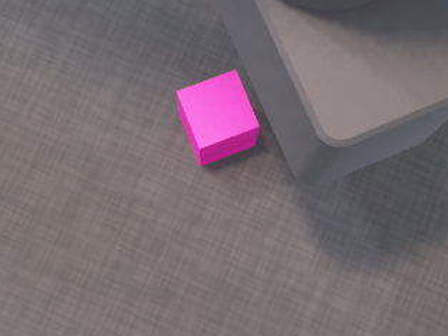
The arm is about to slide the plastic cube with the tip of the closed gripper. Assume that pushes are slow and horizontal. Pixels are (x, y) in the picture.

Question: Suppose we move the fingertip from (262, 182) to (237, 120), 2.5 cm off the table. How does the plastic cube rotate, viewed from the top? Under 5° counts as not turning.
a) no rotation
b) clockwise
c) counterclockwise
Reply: c
